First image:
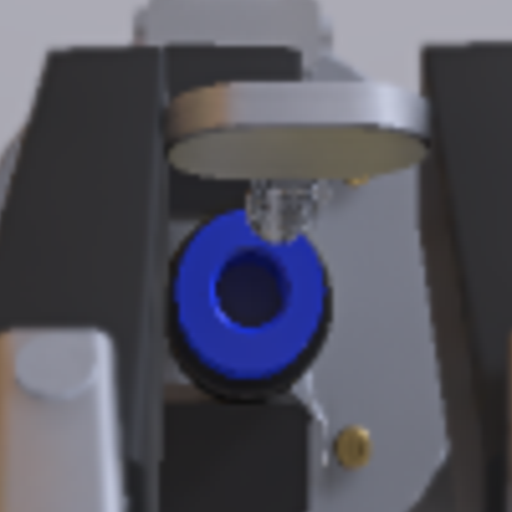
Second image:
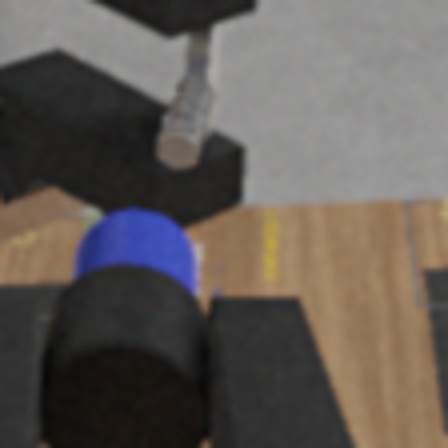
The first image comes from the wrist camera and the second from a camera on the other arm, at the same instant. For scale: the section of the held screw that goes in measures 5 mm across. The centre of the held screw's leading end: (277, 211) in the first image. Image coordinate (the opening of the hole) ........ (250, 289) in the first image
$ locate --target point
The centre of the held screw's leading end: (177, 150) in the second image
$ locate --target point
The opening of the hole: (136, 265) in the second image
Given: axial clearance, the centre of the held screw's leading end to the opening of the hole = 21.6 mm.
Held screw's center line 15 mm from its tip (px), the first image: (290, 156)
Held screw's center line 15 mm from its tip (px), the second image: (195, 89)
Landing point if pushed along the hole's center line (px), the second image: (171, 254)
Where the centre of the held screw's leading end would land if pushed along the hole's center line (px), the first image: (267, 243)

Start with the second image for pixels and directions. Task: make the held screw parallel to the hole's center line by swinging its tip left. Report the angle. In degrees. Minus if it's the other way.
-7.2

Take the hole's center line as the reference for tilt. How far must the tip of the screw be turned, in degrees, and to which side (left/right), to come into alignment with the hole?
7.2 degrees, right

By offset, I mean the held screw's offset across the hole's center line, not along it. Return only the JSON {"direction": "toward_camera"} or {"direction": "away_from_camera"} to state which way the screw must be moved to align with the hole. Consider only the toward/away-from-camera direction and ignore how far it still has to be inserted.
{"direction": "away_from_camera"}

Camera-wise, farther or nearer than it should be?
Nearer

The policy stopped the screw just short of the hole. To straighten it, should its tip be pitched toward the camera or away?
Its tip should be pitched toward the camera.

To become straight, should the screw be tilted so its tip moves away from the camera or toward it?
It should be tilted so its tip moves toward the camera.

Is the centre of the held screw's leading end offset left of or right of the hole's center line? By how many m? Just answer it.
0.004 m right

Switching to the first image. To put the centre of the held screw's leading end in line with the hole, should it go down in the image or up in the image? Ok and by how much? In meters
0.004 m down

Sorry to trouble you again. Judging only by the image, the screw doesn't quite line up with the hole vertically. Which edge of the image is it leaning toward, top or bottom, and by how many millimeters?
Top, 4 mm

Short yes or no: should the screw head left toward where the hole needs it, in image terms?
Yes

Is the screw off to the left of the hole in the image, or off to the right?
It's off to the right.
